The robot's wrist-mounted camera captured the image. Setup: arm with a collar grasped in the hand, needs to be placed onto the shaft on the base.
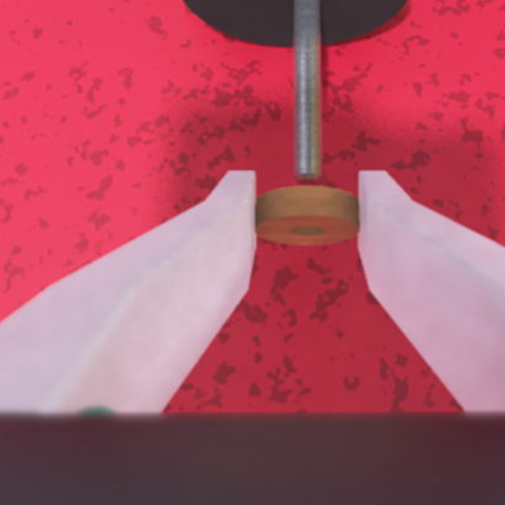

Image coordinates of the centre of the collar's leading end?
(307, 202)

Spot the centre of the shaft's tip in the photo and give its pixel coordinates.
(307, 182)

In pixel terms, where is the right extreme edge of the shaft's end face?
(317, 182)

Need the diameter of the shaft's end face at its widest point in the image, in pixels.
20 px

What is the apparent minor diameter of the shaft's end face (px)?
7 px

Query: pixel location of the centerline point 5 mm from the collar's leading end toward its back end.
(307, 223)

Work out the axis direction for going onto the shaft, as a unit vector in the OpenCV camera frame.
[0.00, -0.91, 0.41]

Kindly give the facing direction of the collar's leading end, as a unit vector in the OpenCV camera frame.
[0.00, -0.91, 0.41]

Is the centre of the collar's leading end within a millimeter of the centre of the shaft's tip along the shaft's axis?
No

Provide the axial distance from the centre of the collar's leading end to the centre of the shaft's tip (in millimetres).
8.2 mm

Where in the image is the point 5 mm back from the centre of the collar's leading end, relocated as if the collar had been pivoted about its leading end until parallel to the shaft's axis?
(307, 223)

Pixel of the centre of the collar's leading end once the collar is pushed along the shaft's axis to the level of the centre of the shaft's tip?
(306, 168)

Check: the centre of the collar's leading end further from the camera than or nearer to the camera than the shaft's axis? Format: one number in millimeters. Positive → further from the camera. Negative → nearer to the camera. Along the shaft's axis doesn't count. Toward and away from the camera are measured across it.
-9.3

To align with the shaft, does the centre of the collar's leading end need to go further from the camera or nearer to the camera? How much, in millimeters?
Further, 9.3 mm
